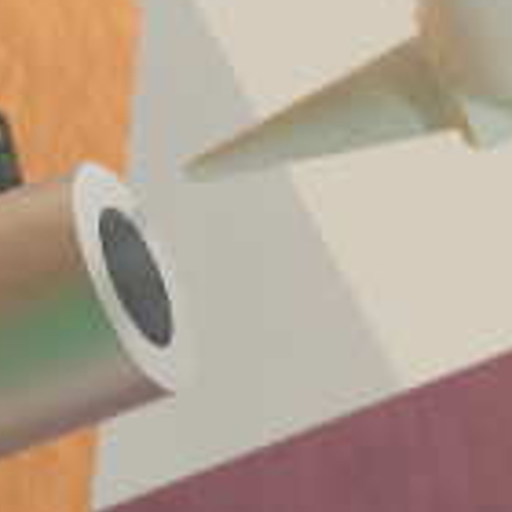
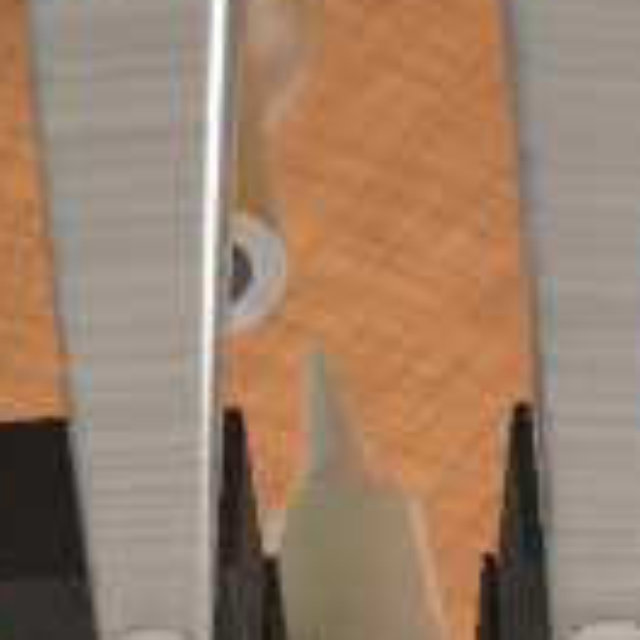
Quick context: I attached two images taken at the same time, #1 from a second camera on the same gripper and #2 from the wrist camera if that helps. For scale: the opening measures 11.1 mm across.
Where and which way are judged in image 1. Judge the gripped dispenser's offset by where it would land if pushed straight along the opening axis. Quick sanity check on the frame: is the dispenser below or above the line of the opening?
Above
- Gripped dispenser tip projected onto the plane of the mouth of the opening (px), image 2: [311, 326]
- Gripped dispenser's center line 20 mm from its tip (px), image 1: [419, 87]
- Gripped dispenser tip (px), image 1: [188, 173]
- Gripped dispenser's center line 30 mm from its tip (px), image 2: [355, 589]
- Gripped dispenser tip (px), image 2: [314, 347]
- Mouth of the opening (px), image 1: [137, 276]
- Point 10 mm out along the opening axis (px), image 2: [200, 348]
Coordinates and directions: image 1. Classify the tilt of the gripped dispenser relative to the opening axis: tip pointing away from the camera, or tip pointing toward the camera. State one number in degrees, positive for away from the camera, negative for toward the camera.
0
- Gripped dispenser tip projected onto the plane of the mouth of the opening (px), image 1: [151, 187]
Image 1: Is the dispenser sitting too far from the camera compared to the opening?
Yes
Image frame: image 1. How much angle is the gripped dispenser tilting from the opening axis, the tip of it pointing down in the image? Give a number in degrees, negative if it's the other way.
0
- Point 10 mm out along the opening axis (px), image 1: [269, 227]
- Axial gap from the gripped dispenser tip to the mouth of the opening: 3.1 mm
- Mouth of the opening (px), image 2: [193, 276]
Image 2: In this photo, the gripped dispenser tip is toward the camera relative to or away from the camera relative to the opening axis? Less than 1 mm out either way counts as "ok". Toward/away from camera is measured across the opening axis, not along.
Away
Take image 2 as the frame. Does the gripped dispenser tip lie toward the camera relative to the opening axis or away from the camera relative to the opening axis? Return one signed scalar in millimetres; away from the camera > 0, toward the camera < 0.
9.0
